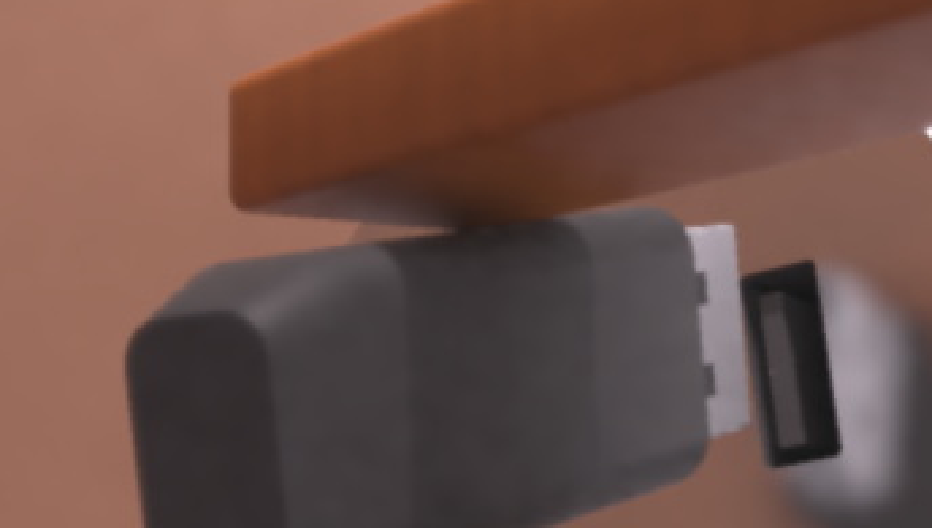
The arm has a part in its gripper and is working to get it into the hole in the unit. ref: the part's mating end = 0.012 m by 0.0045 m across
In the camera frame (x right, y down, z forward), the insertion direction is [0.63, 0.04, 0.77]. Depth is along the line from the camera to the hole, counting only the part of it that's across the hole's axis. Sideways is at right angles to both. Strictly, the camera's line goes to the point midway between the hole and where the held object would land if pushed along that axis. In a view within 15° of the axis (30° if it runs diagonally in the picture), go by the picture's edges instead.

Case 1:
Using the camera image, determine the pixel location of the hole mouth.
(789, 365)

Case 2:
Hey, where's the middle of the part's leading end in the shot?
(707, 328)

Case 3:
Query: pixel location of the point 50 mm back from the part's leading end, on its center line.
(243, 438)

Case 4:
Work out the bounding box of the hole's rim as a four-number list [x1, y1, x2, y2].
[737, 257, 843, 471]

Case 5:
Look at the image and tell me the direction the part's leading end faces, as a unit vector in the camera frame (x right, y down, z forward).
[0.64, -0.19, 0.75]

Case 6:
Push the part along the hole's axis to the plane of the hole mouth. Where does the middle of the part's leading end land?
(753, 343)

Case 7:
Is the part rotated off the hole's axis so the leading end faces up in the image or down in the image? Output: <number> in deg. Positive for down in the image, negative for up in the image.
-12

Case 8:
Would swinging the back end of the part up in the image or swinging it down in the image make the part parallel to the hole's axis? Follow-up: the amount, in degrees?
Up, 12°

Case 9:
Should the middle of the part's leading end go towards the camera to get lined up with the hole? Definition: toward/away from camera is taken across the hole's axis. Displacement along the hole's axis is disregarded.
Yes

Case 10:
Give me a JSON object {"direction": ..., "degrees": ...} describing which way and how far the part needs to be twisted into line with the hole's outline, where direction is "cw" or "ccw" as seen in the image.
{"direction": "ccw", "degrees": 8}

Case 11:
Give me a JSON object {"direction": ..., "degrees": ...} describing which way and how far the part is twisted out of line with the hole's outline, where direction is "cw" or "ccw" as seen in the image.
{"direction": "cw", "degrees": 8}
